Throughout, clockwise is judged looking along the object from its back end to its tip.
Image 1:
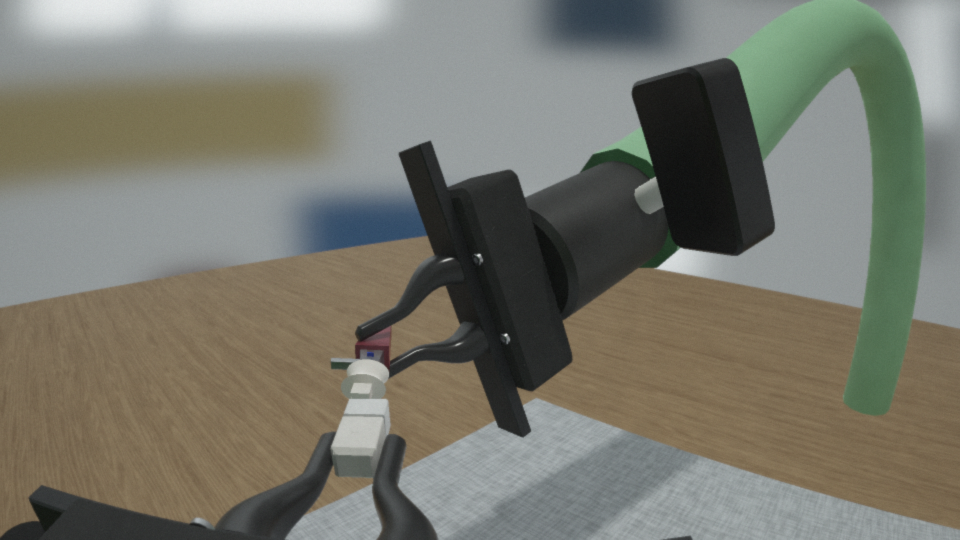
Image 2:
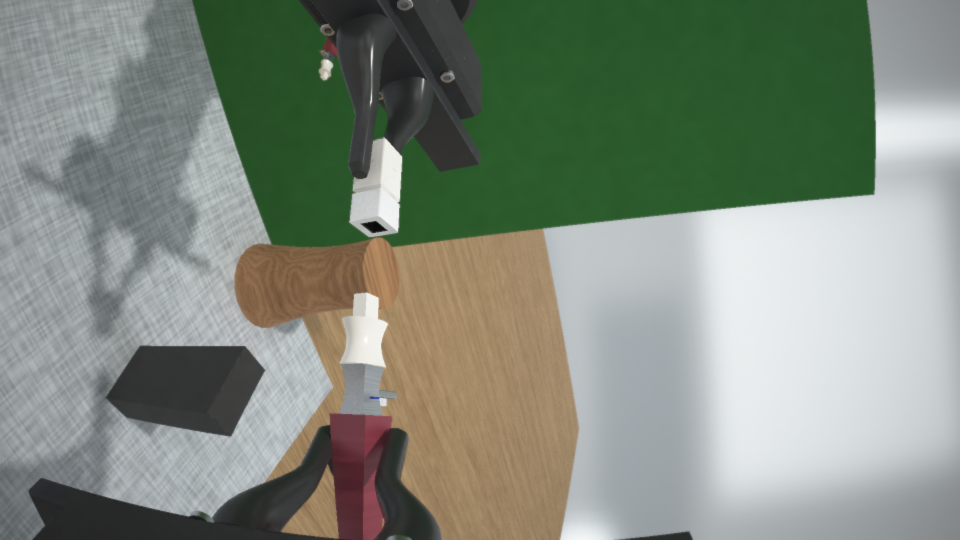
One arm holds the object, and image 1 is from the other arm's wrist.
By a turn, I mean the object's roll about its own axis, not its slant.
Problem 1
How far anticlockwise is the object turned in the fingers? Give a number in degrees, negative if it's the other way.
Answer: 21

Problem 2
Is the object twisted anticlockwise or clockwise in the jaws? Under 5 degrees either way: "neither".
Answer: anticlockwise

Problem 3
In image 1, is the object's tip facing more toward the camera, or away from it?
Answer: toward
